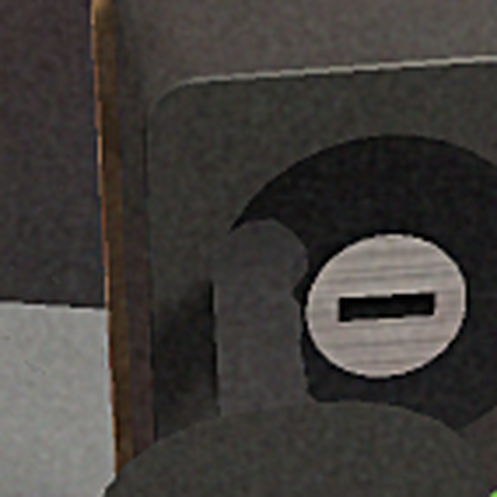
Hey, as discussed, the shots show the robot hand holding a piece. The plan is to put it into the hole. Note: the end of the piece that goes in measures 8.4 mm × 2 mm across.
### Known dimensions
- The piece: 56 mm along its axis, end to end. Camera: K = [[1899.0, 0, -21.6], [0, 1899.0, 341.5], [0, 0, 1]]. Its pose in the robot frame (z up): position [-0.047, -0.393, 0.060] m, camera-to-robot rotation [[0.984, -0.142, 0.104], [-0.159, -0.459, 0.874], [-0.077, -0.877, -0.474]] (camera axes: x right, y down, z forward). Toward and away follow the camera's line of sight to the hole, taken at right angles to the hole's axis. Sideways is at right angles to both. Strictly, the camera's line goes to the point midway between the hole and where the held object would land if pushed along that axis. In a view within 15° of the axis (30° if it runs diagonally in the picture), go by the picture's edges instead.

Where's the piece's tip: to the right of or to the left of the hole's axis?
Left
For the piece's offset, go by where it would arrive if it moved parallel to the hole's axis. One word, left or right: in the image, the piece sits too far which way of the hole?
left
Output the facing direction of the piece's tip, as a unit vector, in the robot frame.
[0.24, 0.97, 0.04]
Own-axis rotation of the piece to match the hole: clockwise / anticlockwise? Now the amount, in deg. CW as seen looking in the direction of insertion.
Clockwise, 8°
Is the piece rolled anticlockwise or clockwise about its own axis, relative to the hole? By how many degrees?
Anticlockwise, 8°
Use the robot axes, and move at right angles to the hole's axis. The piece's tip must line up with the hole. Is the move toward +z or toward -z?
-z
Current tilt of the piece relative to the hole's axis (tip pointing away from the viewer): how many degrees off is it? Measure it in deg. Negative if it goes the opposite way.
-1
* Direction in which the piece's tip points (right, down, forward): [0.08, -0.51, 0.85]
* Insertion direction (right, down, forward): [0.00, -0.48, 0.88]
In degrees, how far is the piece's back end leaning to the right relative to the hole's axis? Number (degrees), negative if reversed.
-5
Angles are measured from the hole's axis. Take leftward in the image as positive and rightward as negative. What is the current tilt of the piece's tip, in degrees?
-5°
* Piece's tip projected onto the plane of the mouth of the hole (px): [252, 205]
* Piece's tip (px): [260, 231]
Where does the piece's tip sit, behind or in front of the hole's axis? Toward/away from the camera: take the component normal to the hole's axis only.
In front
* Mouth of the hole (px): [386, 306]
